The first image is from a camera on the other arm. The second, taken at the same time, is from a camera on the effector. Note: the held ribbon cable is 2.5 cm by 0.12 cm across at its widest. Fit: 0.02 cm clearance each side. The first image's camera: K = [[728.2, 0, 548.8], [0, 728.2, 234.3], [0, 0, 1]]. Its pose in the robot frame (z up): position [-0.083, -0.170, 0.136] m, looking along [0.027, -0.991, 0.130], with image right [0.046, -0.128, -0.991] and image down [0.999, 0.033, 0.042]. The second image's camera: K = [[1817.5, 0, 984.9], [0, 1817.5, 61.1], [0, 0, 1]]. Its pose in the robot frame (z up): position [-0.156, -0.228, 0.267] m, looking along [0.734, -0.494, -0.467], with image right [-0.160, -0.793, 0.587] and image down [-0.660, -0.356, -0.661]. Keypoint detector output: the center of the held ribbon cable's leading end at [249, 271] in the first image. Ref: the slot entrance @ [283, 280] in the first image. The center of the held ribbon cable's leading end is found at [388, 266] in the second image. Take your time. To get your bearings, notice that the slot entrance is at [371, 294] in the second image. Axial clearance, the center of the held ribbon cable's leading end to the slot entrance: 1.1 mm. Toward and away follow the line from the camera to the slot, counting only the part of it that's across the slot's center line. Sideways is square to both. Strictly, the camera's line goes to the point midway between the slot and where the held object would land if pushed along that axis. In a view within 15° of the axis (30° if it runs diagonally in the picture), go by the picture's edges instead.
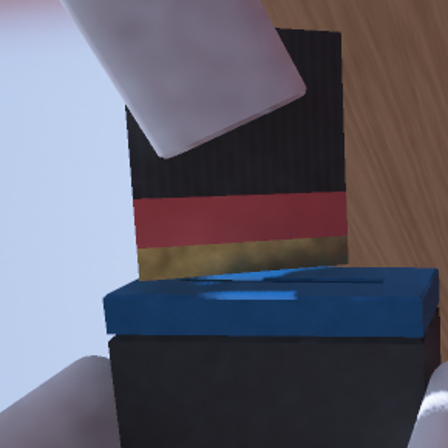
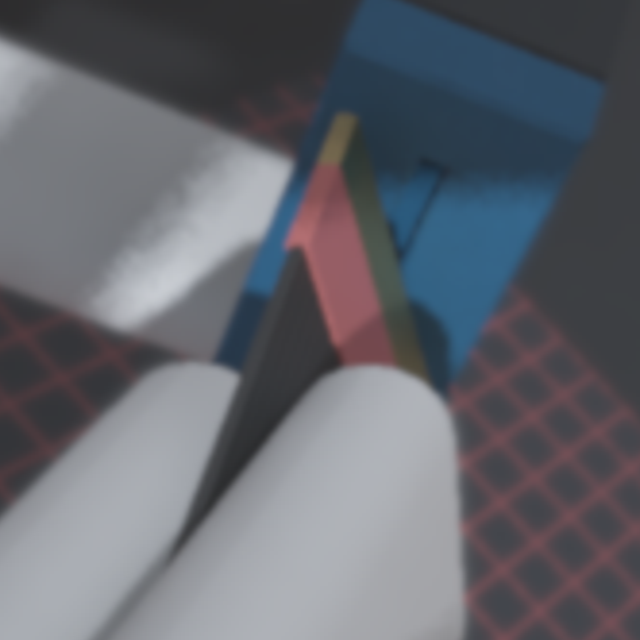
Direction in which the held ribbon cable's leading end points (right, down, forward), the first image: [-0.02, 0.99, 0.17]
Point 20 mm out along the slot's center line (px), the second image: [262, 567]
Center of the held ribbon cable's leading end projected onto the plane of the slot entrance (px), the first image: [250, 279]
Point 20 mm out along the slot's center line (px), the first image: [272, 124]
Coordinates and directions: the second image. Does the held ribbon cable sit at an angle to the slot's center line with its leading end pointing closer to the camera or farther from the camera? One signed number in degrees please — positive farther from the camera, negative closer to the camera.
0
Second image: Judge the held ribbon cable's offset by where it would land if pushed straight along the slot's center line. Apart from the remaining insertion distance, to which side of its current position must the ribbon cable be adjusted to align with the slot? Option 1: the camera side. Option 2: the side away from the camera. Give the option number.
2
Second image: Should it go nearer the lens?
No
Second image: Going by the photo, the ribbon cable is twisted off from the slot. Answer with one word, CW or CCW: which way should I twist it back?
CW
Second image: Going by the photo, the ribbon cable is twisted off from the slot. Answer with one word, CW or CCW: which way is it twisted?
CCW
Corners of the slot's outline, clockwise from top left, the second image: [419, 160], [446, 170], [328, 412], [304, 404]
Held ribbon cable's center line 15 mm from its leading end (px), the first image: [243, 155]
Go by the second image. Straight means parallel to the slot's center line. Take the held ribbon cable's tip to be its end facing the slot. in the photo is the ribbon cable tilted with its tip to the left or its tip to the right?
left
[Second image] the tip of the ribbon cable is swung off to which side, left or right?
left
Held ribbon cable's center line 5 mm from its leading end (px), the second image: [367, 329]
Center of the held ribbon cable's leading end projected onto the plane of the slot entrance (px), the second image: [393, 253]
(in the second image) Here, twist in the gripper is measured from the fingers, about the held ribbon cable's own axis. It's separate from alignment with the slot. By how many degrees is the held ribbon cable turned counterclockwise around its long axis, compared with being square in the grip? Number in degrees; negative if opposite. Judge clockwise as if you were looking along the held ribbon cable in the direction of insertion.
0
